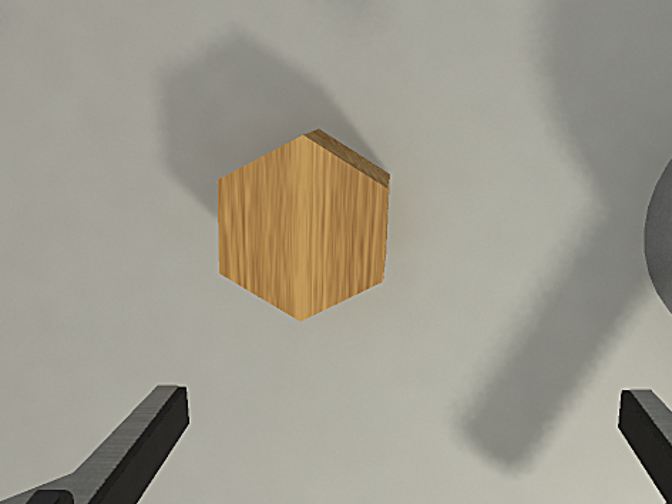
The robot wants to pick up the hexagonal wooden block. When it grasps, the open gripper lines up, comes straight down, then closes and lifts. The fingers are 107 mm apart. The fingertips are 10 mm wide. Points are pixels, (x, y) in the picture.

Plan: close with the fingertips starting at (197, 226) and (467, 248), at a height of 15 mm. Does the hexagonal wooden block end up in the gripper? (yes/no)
yes
